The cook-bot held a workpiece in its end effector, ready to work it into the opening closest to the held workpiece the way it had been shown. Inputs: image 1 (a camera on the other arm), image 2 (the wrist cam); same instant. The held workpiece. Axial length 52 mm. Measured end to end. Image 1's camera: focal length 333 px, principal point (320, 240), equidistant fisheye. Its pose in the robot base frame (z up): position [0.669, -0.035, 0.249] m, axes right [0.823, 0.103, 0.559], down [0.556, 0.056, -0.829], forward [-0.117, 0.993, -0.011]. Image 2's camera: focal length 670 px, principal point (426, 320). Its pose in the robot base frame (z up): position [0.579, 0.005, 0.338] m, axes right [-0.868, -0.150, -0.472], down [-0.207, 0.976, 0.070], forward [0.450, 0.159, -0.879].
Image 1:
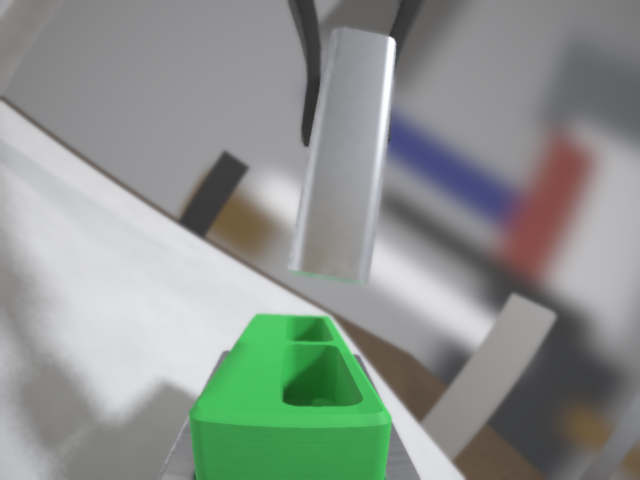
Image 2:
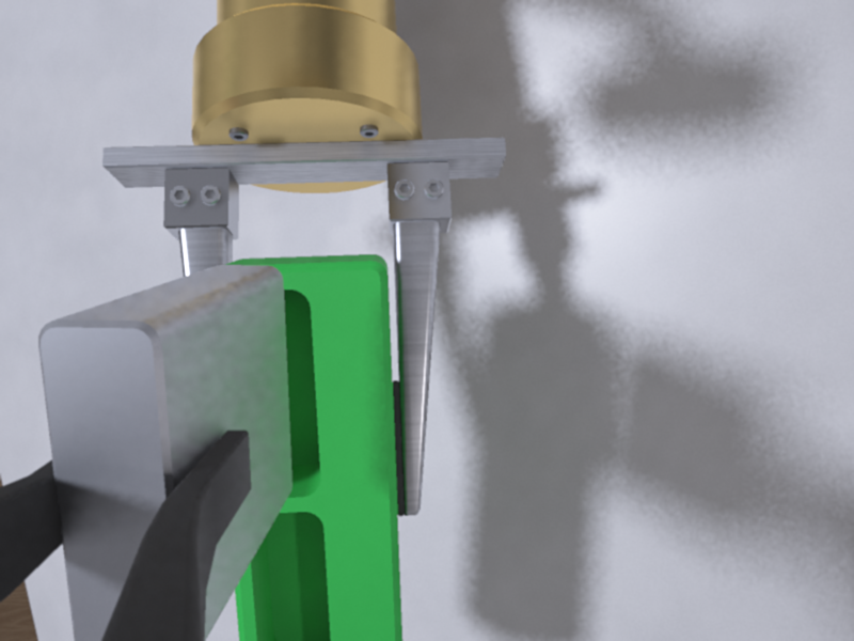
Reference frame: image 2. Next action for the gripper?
Tilt the workpiece's back end 7.1° to the right, pivoting on its leading end. Shift the workpiece 10.0 mm toward the bottom of the picture. Then slide it straight in.

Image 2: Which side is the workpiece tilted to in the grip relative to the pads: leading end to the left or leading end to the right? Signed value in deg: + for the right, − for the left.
3.6

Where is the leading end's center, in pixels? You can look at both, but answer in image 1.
(321, 276)

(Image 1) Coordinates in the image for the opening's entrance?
(315, 367)

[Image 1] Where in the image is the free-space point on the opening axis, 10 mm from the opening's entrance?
(316, 332)

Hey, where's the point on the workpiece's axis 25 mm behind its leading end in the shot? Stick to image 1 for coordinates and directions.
(337, 174)

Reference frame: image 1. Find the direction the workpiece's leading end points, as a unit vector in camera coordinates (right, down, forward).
[-0.16, 0.98, -0.09]

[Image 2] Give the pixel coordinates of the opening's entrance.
(276, 397)

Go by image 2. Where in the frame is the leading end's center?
(252, 384)

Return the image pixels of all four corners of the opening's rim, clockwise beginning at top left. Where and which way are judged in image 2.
(228, 291), (309, 288), (322, 496), (245, 500)

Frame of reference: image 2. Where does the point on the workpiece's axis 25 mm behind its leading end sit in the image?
(201, 432)

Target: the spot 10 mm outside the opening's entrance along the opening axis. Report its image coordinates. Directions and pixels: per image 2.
(269, 409)

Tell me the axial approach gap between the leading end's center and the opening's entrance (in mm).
25.9 mm

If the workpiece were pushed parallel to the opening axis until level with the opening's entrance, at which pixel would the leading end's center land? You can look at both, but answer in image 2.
(274, 355)

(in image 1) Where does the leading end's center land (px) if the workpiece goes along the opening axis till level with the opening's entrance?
(317, 380)

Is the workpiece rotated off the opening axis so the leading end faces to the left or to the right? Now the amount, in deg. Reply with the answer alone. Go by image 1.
left, 7.0°

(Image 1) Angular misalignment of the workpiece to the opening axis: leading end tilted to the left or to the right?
left
